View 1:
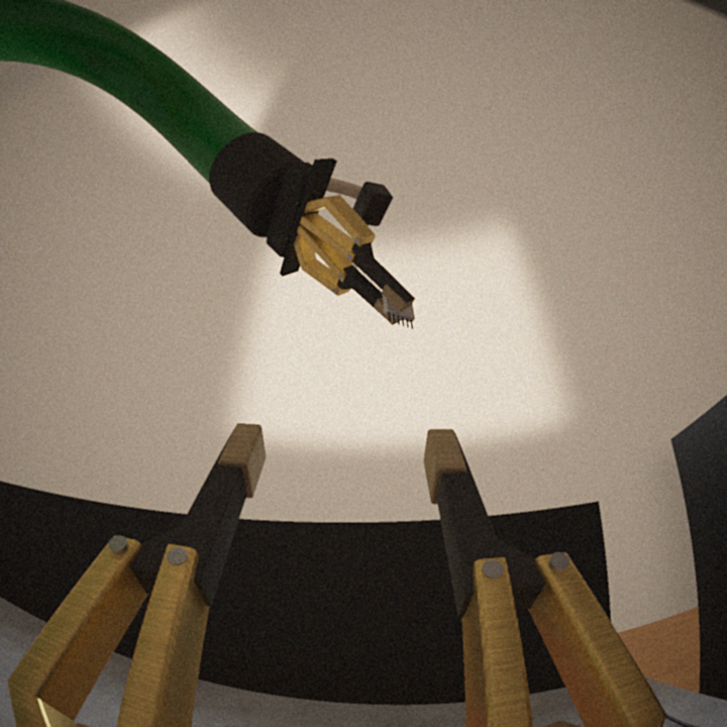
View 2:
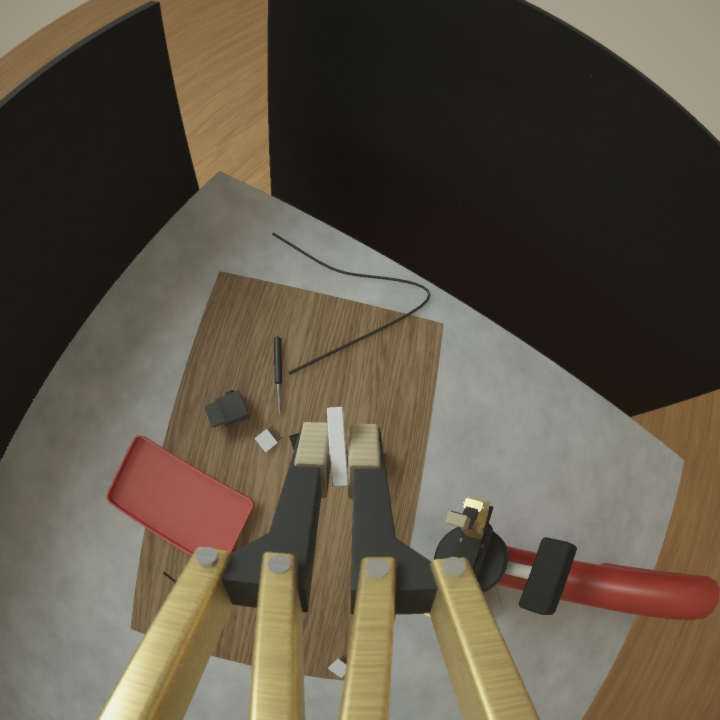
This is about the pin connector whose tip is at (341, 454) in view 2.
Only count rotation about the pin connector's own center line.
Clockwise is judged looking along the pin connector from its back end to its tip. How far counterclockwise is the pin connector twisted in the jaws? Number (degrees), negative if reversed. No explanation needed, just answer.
+6
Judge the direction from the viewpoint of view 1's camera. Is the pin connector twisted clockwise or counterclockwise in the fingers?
clockwise
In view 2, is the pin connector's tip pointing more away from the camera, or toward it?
away
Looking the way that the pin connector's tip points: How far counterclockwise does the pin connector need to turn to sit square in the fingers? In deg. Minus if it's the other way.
-6
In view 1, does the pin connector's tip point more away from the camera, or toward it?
toward
